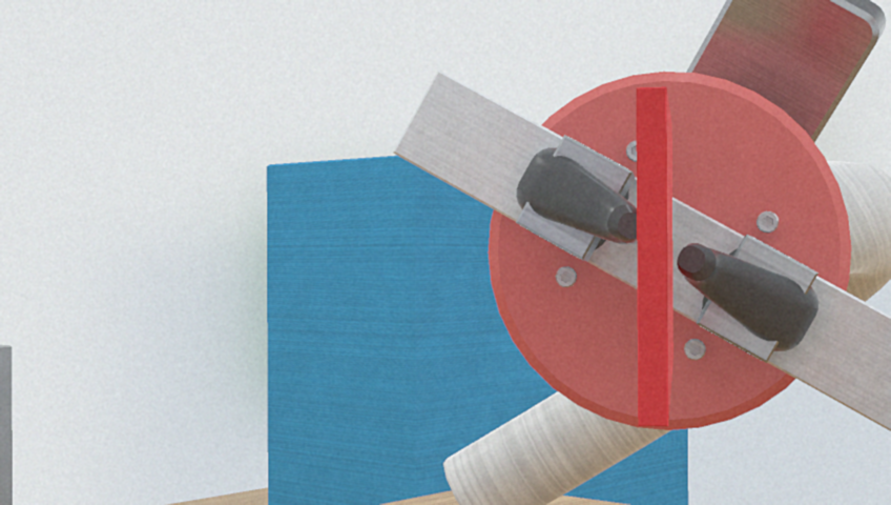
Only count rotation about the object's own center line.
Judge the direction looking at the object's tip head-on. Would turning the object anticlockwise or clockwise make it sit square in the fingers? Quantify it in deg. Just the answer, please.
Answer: Clockwise, 29 degrees

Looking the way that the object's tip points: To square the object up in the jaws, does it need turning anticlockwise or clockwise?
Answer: Anticlockwise

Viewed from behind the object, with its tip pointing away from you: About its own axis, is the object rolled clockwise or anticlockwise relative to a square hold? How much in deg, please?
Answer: Clockwise, 29 degrees
